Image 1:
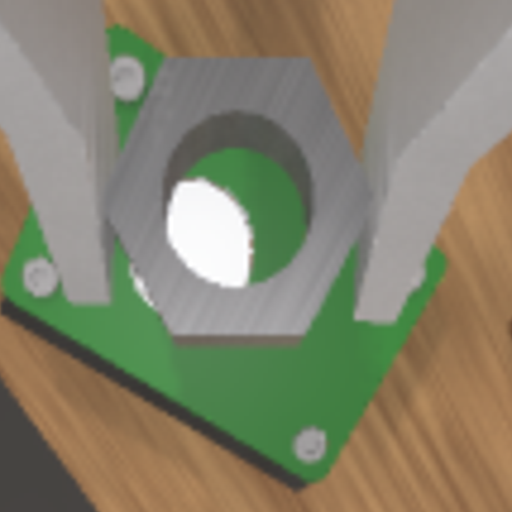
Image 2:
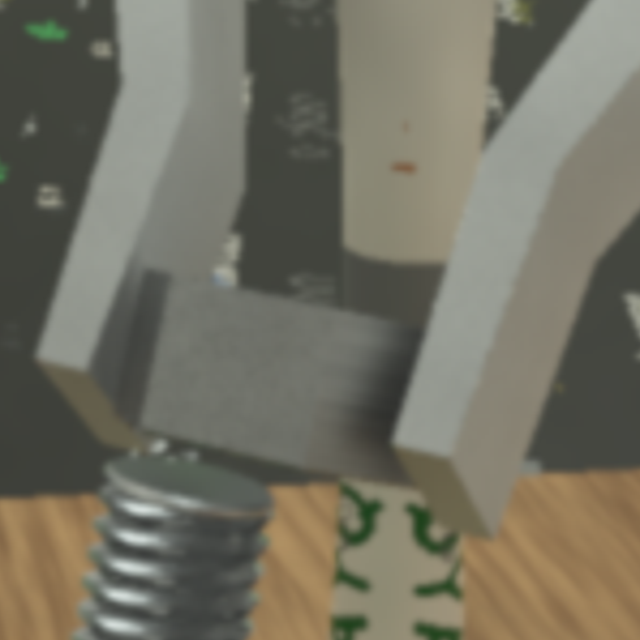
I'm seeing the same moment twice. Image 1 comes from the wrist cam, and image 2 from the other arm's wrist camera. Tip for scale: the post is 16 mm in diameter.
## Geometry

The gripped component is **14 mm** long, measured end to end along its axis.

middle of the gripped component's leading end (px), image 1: [236, 228]
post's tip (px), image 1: [190, 251]
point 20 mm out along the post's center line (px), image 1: [191, 248]
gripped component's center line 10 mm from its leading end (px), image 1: [237, 208]
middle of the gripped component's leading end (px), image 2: [264, 452]
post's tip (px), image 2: [191, 480]
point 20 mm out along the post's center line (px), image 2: [232, 258]
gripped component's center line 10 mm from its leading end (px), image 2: [286, 340]
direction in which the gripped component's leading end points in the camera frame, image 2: [-0.21, 0.96, -0.19]
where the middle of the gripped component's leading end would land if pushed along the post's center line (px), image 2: [256, 492]
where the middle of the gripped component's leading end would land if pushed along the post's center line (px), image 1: [235, 229]
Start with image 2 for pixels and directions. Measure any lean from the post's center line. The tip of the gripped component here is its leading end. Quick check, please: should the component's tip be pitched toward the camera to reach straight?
No
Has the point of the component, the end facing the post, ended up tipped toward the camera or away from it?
Toward the camera
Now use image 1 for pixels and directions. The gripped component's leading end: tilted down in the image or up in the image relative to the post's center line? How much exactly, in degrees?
down, 9°
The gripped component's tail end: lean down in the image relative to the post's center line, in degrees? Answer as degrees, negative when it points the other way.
-9
